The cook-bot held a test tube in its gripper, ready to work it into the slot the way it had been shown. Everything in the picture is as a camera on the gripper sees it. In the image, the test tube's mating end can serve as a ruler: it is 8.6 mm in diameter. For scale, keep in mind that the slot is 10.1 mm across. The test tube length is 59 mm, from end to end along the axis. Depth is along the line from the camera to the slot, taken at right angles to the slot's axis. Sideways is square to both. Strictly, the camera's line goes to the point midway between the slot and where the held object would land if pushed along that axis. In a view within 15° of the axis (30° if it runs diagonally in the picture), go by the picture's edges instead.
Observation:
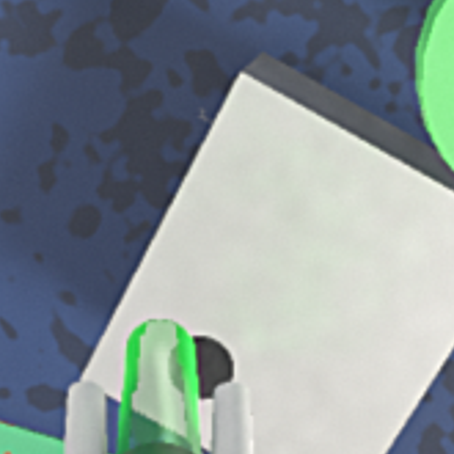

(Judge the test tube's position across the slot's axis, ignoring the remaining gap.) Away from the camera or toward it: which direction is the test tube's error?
Toward the camera.
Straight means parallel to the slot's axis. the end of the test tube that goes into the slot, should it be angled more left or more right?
right
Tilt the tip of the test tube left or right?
Right
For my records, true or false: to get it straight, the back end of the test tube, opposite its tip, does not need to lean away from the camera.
False
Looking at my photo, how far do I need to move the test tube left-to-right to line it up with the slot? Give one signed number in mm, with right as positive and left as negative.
+6 mm
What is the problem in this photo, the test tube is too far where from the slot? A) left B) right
A
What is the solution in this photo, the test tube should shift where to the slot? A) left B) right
B
